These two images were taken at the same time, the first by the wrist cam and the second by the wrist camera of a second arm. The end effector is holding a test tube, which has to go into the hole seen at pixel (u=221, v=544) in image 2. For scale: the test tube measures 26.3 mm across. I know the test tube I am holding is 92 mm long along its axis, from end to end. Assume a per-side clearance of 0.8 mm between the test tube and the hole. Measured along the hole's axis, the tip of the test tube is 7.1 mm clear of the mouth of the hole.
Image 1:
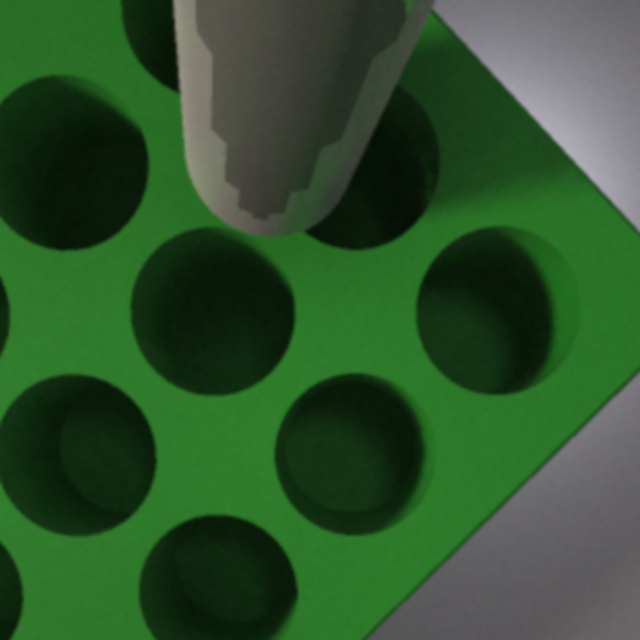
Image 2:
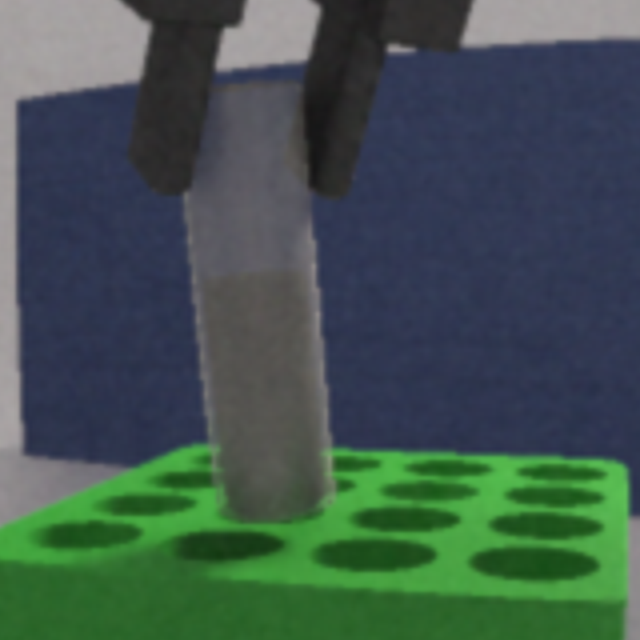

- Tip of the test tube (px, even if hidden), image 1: (269, 153)
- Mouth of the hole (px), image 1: (355, 163)
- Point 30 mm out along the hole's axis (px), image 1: (361, 106)
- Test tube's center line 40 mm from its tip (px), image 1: (290, 43)
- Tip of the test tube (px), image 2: (276, 505)
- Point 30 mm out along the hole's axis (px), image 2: (218, 408)
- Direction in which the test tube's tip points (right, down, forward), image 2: [0.07, 0.96, 0.27]
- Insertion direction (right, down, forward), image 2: [0.00, 0.99, 0.16]
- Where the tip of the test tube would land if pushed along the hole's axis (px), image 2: (276, 536)
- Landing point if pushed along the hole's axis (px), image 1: (272, 164)
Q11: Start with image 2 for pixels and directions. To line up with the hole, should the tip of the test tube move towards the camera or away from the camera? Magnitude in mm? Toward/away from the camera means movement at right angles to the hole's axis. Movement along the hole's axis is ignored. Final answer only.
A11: Towards, 6 mm
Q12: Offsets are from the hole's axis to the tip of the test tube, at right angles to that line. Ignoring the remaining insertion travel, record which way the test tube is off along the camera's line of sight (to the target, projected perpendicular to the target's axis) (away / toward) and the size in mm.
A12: Away, 6 mm
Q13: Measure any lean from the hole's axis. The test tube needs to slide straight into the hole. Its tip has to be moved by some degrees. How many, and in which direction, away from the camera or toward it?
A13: 6 degrees, toward the camera.
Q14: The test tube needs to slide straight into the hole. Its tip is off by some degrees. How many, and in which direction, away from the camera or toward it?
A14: 6 degrees, away from the camera.
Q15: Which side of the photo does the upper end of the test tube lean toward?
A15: The left.
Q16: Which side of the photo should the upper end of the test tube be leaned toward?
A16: The right.
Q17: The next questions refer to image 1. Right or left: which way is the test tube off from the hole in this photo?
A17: It's off to the left.
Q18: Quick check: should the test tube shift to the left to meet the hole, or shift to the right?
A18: It should shift to the right.
